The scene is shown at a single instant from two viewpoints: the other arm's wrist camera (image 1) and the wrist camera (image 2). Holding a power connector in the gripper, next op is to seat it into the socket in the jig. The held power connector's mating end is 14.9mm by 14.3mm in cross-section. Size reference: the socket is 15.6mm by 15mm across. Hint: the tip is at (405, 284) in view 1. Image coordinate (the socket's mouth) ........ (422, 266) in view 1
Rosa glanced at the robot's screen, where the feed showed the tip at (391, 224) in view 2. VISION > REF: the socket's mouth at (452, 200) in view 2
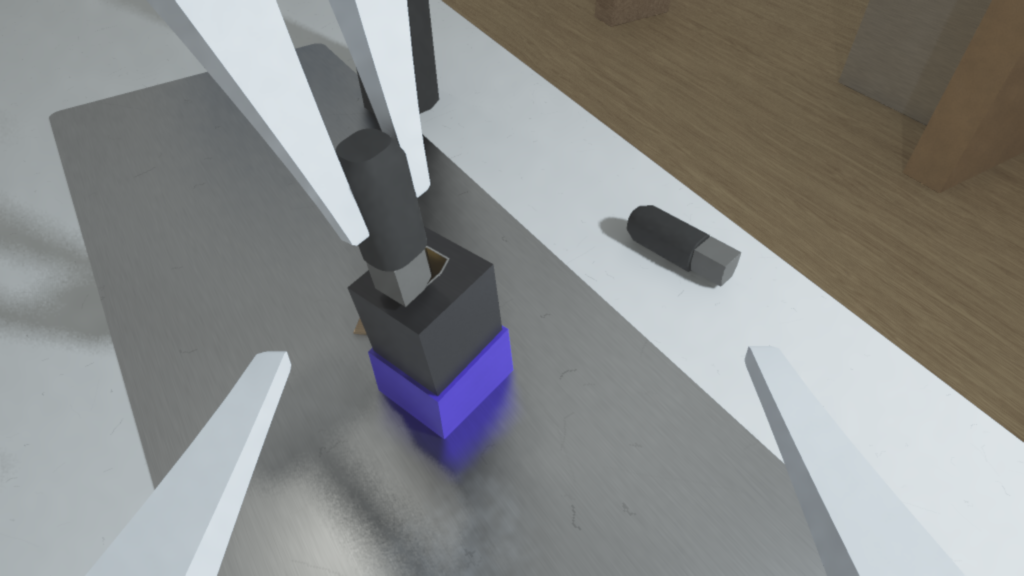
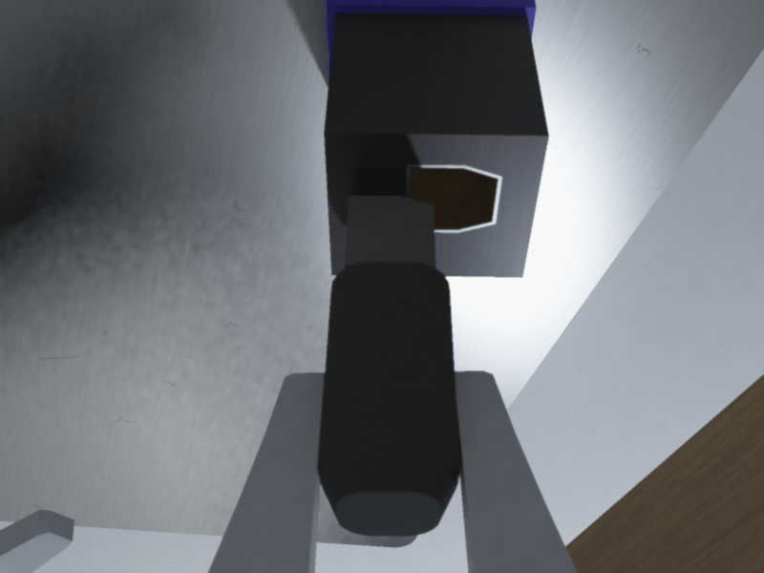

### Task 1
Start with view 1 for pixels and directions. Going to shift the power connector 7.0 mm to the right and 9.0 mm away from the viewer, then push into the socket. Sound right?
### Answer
Yes. It's already straight, so go ahead.
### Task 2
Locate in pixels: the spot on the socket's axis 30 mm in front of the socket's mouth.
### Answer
(404, 202)
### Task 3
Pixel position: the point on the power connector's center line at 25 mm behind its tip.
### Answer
(389, 230)
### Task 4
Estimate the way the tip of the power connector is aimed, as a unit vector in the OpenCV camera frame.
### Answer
[0.07, 0.65, 0.76]
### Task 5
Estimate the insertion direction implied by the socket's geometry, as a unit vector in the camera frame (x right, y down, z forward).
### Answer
[0.07, 0.65, 0.76]
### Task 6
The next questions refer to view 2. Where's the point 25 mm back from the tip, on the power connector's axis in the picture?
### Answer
(390, 331)
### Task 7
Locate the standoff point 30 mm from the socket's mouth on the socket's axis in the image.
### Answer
(459, 328)
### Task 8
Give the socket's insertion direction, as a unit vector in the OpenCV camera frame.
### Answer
[0.01, -0.74, 0.67]
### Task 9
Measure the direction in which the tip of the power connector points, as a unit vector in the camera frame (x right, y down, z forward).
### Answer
[0.01, -0.74, 0.67]
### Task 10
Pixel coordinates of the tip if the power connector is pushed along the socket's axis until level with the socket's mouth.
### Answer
(391, 213)
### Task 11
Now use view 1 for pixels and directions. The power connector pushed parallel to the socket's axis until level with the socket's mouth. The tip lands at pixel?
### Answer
(407, 289)
